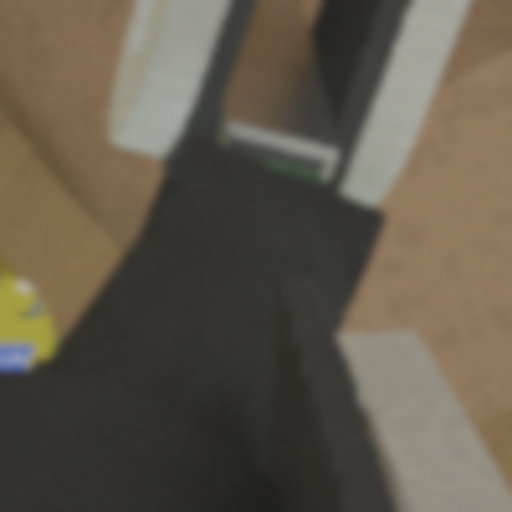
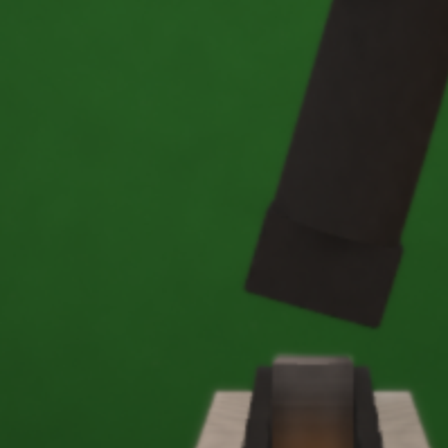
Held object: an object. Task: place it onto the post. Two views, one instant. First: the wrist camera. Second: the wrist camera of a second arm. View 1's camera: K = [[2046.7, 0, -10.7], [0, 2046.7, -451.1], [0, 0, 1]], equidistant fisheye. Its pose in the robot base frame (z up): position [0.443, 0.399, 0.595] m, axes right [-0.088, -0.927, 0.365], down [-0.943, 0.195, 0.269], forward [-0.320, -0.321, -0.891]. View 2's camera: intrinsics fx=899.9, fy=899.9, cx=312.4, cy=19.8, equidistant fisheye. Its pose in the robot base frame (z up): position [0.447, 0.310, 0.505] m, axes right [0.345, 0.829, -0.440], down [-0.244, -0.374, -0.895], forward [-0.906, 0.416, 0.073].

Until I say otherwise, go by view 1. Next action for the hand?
Tilt the object's rear end 14° right and 8° farther from the camera, pivoting on its leading end. Move the object 1.5 mm right and 3.1 mm closer to the camera. Then slide it straight on.
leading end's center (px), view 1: x=270, y=225
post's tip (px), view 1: x=277, y=155
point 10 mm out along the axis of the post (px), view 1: x=287, y=210
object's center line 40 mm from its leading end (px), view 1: x=137, y=455
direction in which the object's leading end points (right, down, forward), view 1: [0.32, -0.04, 0.95]
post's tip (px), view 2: x=312, y=355
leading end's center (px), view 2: x=312, y=301
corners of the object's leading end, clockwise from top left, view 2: x=250, y=273, x=376, y=309, x=379, y=330, x=242, y=291
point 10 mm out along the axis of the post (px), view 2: x=312, y=274
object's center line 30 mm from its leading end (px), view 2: x=383, y=63
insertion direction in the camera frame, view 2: [0.00, 1.00, -0.06]
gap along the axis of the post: 5.8 mm
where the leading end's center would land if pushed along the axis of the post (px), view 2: x=312, y=346
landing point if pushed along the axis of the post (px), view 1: x=265, y=192

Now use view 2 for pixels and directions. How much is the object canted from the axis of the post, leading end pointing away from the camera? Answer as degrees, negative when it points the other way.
1

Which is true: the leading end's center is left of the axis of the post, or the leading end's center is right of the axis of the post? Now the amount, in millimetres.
left, 0.1 mm
